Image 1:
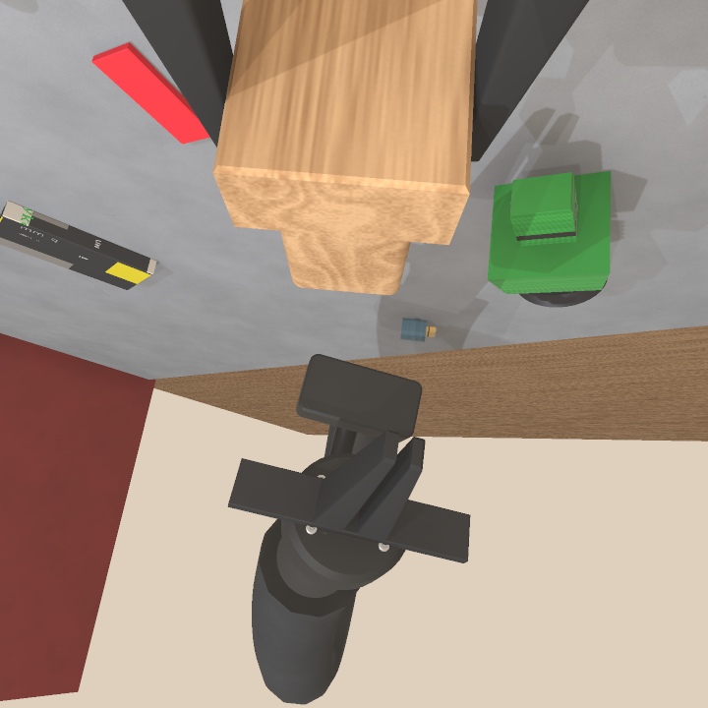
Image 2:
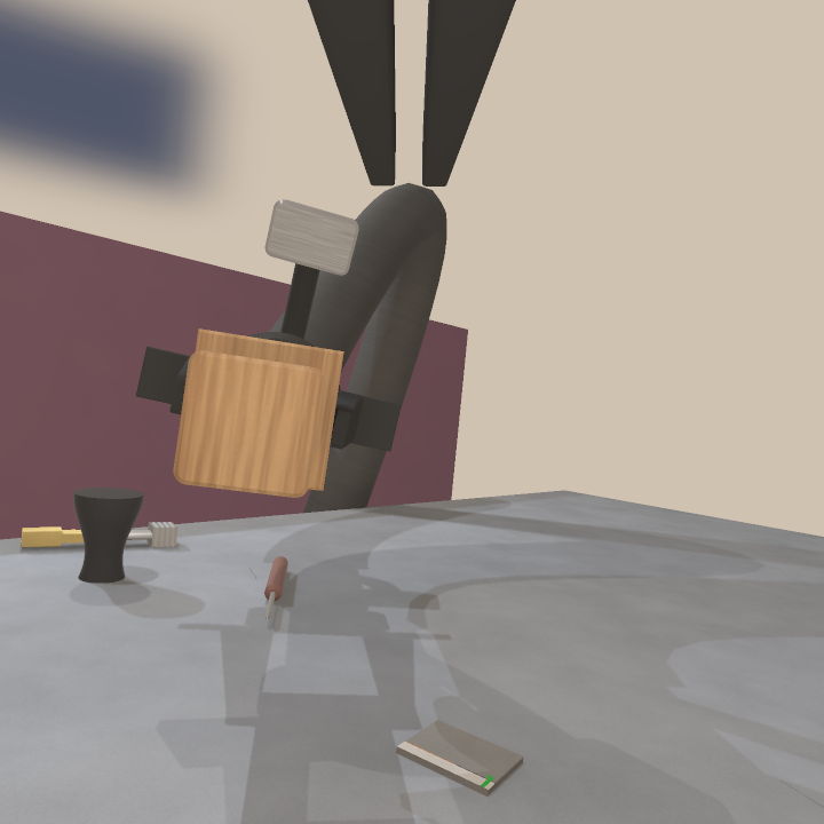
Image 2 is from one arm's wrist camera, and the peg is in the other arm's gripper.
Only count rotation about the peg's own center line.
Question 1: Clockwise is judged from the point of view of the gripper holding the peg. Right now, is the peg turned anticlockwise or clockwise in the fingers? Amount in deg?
4° clockwise
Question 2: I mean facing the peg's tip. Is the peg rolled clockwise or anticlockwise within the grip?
Anticlockwise
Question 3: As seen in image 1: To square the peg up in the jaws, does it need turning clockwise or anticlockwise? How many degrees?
4° anticlockwise
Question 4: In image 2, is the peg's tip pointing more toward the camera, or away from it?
Toward
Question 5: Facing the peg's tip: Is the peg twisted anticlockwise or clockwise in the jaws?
Anticlockwise
